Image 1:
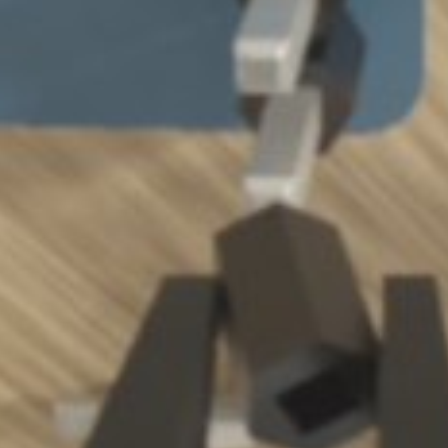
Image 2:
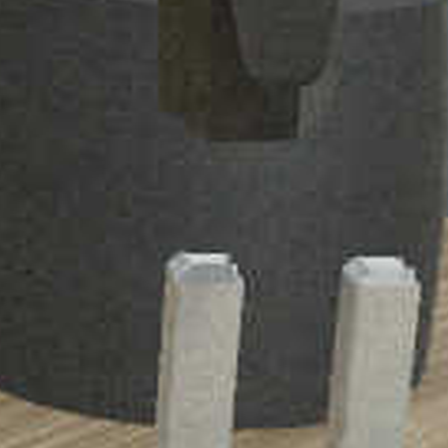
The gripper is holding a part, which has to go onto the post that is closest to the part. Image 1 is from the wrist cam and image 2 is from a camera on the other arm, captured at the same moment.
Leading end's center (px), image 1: (274, 257)
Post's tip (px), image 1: (269, 207)
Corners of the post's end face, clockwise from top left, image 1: (246, 186), (290, 188), (292, 226), (248, 225)
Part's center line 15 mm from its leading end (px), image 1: (300, 344)
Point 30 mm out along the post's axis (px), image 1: (231, 347)
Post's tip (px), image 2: (206, 258)
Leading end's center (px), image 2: (246, 105)
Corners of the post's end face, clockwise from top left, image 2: (174, 250), (228, 251), (238, 267), (183, 265)
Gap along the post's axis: 15 mm
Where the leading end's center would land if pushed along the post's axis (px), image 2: (233, 267)
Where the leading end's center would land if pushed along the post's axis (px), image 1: (290, 191)
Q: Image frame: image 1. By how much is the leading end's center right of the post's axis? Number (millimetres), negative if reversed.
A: +2
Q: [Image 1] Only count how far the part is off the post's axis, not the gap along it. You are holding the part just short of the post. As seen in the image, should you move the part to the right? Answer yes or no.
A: No
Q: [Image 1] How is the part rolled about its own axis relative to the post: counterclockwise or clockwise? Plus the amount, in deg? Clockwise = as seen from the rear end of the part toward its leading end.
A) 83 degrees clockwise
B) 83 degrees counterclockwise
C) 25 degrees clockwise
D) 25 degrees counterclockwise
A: D
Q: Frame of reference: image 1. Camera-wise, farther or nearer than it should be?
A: Nearer
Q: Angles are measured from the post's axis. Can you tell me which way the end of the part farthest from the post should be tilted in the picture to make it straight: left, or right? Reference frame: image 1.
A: Left
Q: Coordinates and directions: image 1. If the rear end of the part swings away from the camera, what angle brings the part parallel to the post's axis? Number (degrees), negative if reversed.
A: -2
